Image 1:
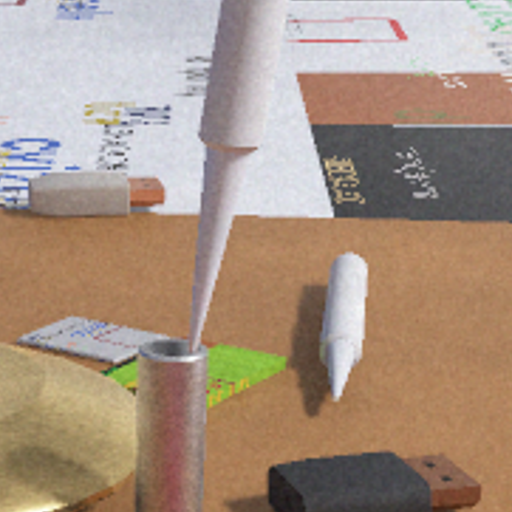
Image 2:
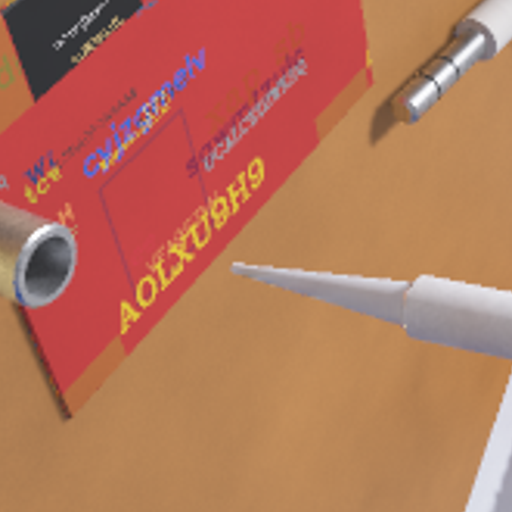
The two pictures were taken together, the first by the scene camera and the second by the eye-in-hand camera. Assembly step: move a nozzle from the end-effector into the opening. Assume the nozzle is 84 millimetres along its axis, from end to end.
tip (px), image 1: (191, 351)
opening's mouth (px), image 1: (172, 348)
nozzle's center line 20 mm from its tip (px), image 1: (219, 196)
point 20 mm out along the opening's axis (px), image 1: (177, 208)
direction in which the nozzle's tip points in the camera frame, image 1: [-0.12, 0.90, 0.42]
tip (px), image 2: (233, 267)
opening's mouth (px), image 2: (48, 267)
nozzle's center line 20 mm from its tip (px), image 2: (370, 296)
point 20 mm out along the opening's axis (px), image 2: (195, 324)
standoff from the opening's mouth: 8 mm
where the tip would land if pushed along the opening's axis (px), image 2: (183, 249)
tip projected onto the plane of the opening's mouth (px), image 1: (189, 407)
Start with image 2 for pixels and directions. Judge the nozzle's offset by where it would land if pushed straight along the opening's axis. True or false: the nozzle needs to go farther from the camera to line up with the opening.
False
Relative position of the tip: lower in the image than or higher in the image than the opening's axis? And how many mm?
higher, 8 mm
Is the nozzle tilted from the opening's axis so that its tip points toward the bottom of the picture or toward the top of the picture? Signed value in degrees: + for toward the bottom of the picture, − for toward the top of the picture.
7.5
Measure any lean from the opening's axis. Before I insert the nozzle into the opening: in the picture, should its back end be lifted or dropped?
Dropped
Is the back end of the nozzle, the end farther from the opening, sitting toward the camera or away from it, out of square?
Toward the camera
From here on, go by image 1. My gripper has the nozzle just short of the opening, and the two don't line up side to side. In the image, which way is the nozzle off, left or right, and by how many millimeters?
Right, 3 mm
